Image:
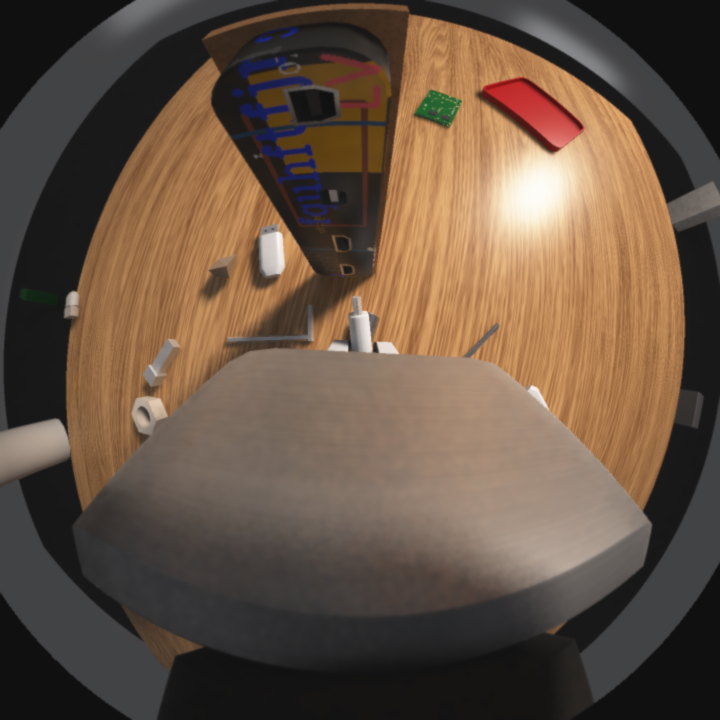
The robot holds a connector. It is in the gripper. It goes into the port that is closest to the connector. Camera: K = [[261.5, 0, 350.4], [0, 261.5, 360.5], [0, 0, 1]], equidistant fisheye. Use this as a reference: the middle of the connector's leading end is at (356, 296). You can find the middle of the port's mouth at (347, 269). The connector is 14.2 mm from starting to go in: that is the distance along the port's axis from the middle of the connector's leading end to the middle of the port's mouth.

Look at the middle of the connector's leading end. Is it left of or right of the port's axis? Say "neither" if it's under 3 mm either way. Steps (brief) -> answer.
Leading end at (356, 296), port at (347, 269)
Gap along the axis ≈ 14.2 mm
Pushed straight in, it lands at (357, 271)
Its miss has a component of 9.7 px right
Scale that way ≈ 1.89 px/mm
Offset = 9.7 / 1.89 = 5.1 mm
So: Right
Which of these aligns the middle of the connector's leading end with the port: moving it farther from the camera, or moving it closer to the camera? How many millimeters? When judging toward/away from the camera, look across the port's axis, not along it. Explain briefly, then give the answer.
Leading end at (356, 296), port at (347, 269)
Gap along the axis ≈ 14.2 mm
Pushed straight in, it lands at (357, 271)
Its miss has a component of 0.8 px farther from the camera
Scale that way ≈ 0.58 px/mm
Offset = 0.8 / 0.58 = 1.4 mm
So: Closer, 1.4 mm
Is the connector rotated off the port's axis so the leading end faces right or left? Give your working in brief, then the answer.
Leading end at (356, 296)
20 mm back along its center line: (360, 333)
If it were straight, that would be at (354, 334)
The difference has a component of 6.2 px right
At about 1.9 px/mm, that's 6.2 / 1.9 = 3.3 mm
Its tail end leans asin(3.3 / 20) = 9° that way, so its leading end points left
So: Left
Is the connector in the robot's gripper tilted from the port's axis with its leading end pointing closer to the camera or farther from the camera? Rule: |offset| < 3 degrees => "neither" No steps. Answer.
Closer
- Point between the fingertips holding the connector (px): (362, 350)
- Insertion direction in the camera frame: [0.05, -1.00, -0.03]
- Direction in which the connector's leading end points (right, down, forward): [-0.11, -0.94, -0.31]
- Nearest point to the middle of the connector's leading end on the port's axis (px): (346, 295)
